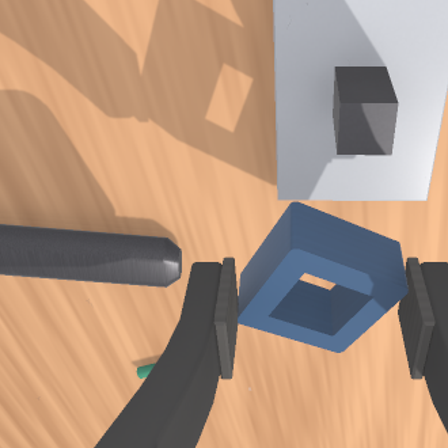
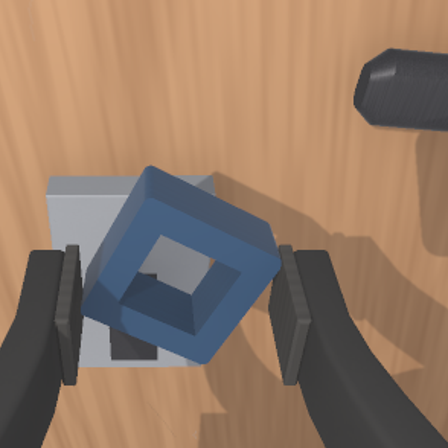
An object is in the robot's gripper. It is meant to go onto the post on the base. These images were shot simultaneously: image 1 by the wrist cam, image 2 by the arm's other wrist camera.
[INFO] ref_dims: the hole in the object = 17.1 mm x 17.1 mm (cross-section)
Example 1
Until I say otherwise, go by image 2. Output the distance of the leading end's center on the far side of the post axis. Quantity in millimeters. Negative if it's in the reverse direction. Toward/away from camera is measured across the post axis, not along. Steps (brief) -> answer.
Image 2: leading end at [176, 249], post at [134, 344]
Image 1: leading end at [317, 259], post at [366, 129]
Let g be the gap along the axis, d the offset away from image 2's camera, and s the offset to the right in image 2
s ≈ 9.8 mm
In image 2 it looks -19.6 mm out along the axis: 0.74 g + 0.67 d - 0.03 s = -19.6
In image 1 it looks 26.7 mm out along the axis: 0.46 g - 0.86 d - 0.22 s = 26.7
Solving: g = 2.9 mm, d = -32.0 mm
So: -32.0

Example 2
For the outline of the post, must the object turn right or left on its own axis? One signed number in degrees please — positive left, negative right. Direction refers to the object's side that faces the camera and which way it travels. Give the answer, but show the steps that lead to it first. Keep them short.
Across its leading end, its midline runs from [114, 220] to [235, 276]
Matched to the post, that would run from [106, 249] to [245, 249]
So it's rolled about 28° right
So: 28

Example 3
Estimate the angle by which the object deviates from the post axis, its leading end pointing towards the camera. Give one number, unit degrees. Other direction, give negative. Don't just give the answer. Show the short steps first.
If it were straight, the object would be seen about 40° from end-on
It's seen about 31° from end-on
Its rear end leans 40 - 31 = 9° closer to the camera, so its leading end points farther from the camera
So: -9

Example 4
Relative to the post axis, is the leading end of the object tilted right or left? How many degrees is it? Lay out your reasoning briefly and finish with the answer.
Leading end at [176, 249]
10 mm back along its center line: [178, 276]
If it were straight, that would be at [178, 281]
The difference has a component of 0.3 px left
At about 5.16 px/mm, that's 0.3 / 5.16 = 0.1 mm
Its rear end leans asin(0.1 / 10) = 1° that way, so its leading end points right
So: 1° right

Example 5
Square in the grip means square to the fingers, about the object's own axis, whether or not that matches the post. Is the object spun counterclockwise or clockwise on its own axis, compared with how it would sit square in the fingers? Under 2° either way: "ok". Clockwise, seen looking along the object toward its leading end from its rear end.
clockwise
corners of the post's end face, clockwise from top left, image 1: [340, 102], [398, 103], [391, 155], [337, 155]
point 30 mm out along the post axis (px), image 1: [384, 214]
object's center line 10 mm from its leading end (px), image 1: [319, 292]
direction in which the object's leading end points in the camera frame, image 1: [0.00, -0.75, 0.67]
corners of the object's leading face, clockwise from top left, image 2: [147, 162], [273, 224], [200, 323], [83, 272]
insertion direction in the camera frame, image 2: [-0.01, -0.64, 0.77]
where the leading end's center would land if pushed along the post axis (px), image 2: [175, 240]
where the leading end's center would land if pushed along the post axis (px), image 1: [317, 252]

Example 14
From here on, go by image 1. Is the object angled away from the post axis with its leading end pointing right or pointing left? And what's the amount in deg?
1° right
